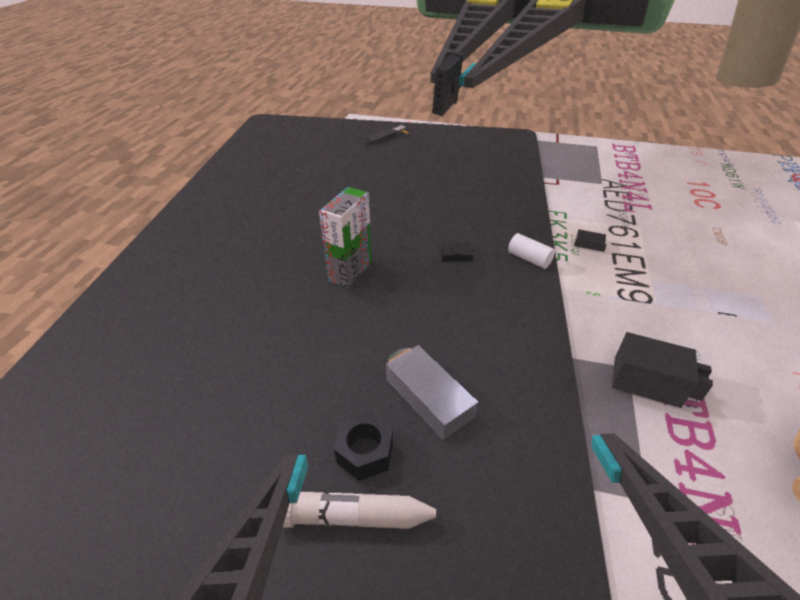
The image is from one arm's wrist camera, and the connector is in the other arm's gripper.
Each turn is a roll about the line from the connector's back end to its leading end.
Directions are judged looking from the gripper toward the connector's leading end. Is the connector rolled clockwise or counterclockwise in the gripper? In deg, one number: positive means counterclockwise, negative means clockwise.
8.4
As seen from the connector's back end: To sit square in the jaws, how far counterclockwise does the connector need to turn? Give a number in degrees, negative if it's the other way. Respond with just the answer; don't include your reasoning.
-8.4
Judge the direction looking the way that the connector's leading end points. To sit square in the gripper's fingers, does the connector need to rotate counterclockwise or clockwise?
Clockwise
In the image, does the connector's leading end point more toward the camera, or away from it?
Toward
